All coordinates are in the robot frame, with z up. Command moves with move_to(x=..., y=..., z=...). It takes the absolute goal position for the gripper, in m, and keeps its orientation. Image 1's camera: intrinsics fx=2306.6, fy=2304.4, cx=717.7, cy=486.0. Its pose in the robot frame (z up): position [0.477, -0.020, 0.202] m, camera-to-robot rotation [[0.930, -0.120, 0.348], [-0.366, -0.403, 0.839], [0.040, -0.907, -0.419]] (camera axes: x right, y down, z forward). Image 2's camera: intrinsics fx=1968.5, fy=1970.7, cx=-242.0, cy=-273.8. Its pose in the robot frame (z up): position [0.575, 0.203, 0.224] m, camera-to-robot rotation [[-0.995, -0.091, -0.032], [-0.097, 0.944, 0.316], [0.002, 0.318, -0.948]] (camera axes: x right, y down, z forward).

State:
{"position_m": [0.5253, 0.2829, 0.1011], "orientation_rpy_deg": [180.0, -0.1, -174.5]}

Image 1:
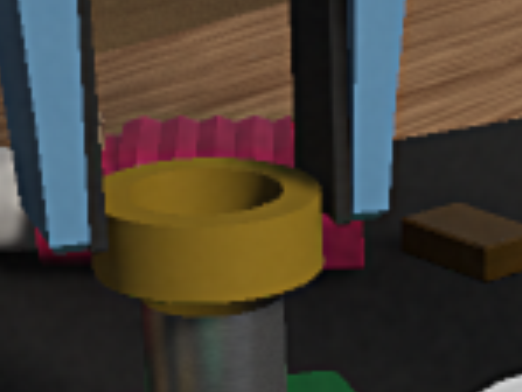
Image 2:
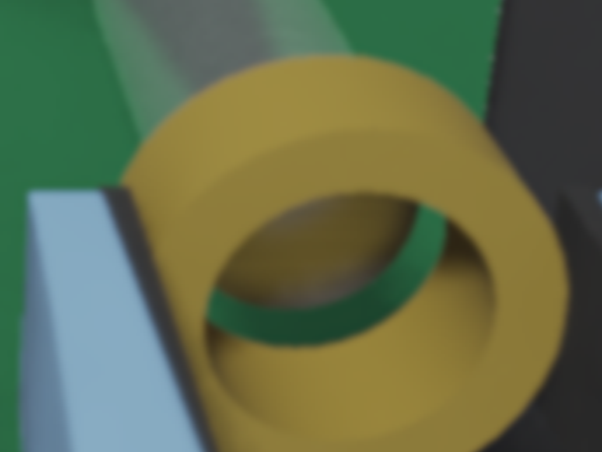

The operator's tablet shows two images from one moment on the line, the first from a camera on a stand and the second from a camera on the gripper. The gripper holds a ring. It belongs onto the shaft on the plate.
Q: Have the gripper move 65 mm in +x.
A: move_to(x=0.5903, y=0.2829, z=0.1011)
